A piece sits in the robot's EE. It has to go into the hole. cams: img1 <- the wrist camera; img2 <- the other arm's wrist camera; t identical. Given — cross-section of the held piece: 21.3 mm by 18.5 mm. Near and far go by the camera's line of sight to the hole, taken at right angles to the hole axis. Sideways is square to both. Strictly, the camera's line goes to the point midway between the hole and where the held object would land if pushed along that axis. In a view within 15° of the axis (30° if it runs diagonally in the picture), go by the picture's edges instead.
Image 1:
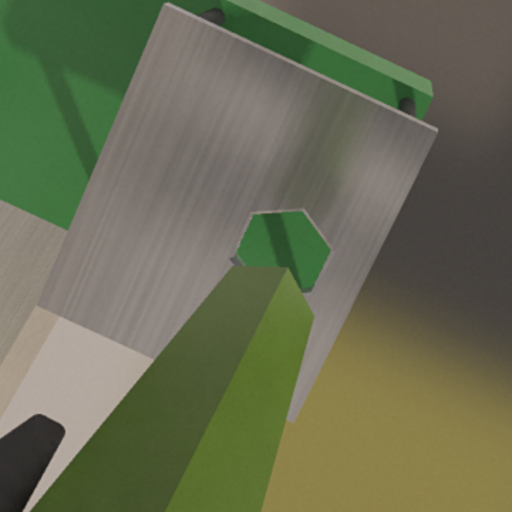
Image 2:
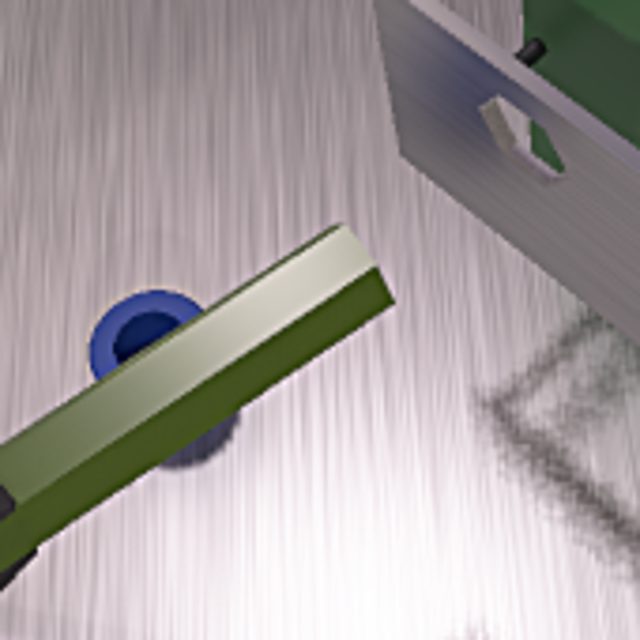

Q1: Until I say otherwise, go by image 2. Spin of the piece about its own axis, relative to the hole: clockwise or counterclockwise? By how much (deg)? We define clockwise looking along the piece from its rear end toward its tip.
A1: 6° clockwise
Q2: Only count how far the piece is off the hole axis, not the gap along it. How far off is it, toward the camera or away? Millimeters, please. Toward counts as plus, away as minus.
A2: -1.9 mm
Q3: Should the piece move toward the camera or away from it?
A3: toward
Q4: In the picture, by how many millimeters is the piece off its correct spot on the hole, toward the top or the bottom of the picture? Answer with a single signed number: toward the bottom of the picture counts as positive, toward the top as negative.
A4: -3.4 mm
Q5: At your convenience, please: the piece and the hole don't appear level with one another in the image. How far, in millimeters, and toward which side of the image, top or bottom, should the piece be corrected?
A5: Toward the bottom, 3.4 mm
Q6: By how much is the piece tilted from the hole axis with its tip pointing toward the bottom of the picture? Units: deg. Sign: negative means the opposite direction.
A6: 8
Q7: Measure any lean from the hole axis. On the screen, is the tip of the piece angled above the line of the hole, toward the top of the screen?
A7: No
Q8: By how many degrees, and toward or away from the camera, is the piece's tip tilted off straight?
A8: 7 degrees, toward the camera.
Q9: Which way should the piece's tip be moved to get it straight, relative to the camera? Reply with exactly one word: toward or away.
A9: away
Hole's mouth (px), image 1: (281, 254)
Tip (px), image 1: (259, 314)
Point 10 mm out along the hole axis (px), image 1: (275, 270)
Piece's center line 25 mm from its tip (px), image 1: (239, 352)
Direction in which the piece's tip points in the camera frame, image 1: [0.02, 0.01, 1.00]
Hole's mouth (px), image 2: (523, 142)
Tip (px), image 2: (365, 262)
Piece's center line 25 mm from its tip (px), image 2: (259, 334)
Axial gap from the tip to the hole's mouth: 41.1 mm
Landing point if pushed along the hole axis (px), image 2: (509, 133)
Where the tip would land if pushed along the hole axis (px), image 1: (287, 240)
